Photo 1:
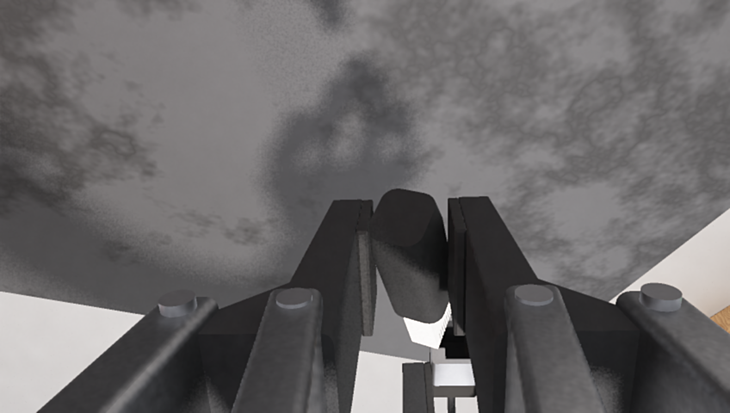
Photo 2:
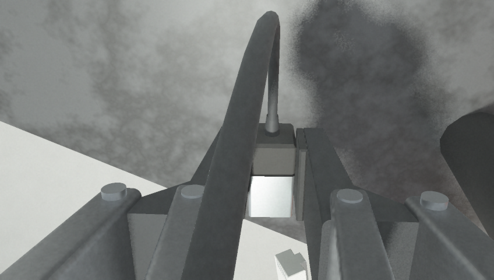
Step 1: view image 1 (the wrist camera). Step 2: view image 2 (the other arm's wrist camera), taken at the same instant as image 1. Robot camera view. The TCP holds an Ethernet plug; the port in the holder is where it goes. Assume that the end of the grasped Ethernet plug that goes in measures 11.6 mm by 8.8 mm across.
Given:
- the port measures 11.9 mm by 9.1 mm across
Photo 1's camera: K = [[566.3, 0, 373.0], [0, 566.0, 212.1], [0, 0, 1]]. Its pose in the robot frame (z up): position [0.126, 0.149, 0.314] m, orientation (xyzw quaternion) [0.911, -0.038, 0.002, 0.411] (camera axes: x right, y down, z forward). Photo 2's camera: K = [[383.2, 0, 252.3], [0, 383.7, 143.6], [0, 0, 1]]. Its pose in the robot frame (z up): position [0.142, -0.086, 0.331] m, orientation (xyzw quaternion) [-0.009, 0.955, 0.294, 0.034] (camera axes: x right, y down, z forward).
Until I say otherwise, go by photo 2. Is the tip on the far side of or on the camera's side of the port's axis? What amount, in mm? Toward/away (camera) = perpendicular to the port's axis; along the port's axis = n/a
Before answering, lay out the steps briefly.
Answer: Photo 2: tip at (289, 262), port at (269, 202)
Photo 1: tip at (433, 324), port at (456, 339)
Let g be the gap along the axis, d the offset away from photo 2's camera, and s the offset to the right in photo 2
s ≈ 7.7 mm
In photo 2 it looks 20.7 mm out along the axis: 0.77 g - 0.63 d + 0.02 s = 20.7
In photo 1 it looks 2.7 mm out along the axis: 0.43 g + 0.87 d - 0.23 s = 2.7
Solving: g = 22.0 mm, d = -5.7 mm
Answer: 5.7 mm to the camera's side
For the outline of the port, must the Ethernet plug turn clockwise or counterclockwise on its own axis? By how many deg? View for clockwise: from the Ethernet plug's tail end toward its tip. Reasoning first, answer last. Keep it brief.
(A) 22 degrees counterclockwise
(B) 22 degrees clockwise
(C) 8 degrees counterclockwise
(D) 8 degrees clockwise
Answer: Across its tip, its midline runs from (278, 266) to (300, 257)
Matched to the port, that would run from (276, 263) to (301, 261)
So it's rolled about 22° clockwise
Answer: A
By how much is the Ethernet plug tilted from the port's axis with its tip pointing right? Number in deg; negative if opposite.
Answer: -8
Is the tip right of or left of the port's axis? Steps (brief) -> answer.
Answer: Tip at (289, 262), port at (269, 202)
Gap along the axis ≈ 21.8 mm
Pushed straight in, it lands at (292, 214)
Its miss has a component of 23.4 px right
Scale that way ≈ 3.02 px/mm
Offset = 23.4 / 3.02 = 7.7 mm
Answer: Right
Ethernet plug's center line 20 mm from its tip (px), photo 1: (421, 283)
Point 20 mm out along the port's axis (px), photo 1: (460, 305)
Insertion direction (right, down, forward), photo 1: [0.07, 0.61, 0.79]
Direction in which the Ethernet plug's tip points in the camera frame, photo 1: [0.21, 0.60, 0.77]
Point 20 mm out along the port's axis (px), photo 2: (268, 245)
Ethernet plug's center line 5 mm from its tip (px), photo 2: (290, 271)
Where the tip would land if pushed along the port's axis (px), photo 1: (431, 360)
